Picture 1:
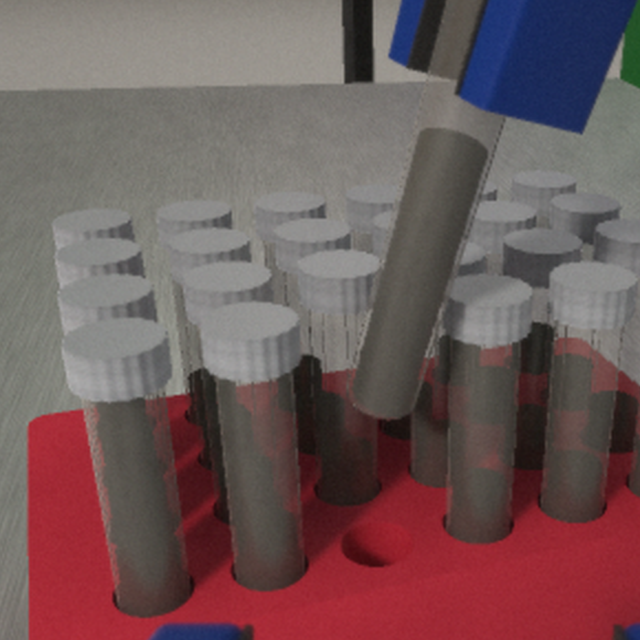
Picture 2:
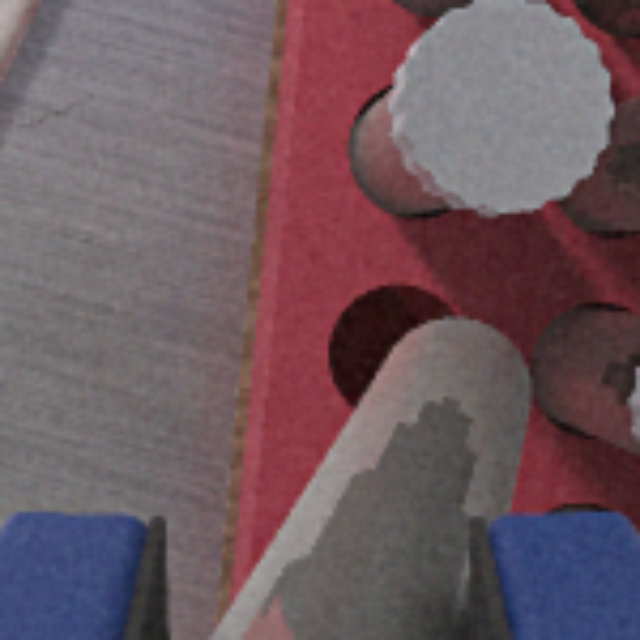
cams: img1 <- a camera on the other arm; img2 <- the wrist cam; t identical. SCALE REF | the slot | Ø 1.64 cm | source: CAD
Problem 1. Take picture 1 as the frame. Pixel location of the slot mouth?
[377, 543]

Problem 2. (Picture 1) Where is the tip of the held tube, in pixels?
[379, 399]

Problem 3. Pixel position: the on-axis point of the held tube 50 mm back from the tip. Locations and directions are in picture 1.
[443, 177]

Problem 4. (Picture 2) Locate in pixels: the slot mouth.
[398, 354]

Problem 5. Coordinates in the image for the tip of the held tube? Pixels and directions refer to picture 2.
[456, 390]

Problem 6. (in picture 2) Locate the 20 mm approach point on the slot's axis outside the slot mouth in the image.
[421, 364]

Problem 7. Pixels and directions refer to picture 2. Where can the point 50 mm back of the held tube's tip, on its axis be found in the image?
[388, 562]

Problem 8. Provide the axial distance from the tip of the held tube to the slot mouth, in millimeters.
35.0 mm

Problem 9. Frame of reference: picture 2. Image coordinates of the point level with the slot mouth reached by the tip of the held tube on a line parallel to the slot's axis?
[409, 367]

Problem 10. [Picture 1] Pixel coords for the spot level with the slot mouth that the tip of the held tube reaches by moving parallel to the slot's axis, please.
[381, 538]

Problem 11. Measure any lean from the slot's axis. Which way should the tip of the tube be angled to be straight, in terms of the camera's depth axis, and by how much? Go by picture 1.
Toward the camera, 10°

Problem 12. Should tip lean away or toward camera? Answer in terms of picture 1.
toward

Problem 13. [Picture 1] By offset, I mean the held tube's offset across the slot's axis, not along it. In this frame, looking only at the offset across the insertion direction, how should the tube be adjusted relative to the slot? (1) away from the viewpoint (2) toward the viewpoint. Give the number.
2

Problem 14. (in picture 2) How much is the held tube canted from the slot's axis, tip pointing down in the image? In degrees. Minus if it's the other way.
-9

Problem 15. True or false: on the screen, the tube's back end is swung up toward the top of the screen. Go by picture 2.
False

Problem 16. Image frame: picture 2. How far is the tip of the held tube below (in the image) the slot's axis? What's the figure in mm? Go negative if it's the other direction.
+1.5

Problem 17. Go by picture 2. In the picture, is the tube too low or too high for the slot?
It's too low in the picture.
